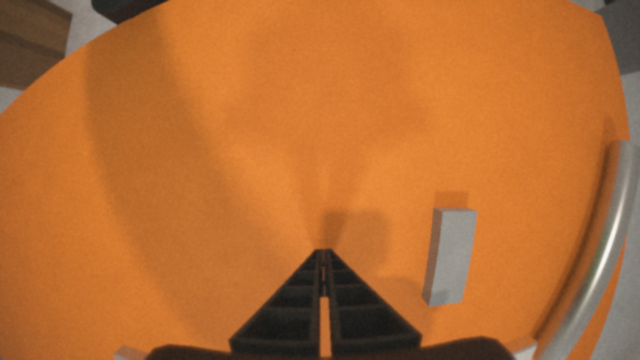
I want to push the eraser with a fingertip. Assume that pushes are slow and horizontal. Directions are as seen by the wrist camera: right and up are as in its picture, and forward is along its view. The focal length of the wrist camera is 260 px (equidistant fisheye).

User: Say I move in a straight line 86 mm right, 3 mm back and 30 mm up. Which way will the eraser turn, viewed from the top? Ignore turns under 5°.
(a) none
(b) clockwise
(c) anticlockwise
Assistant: b
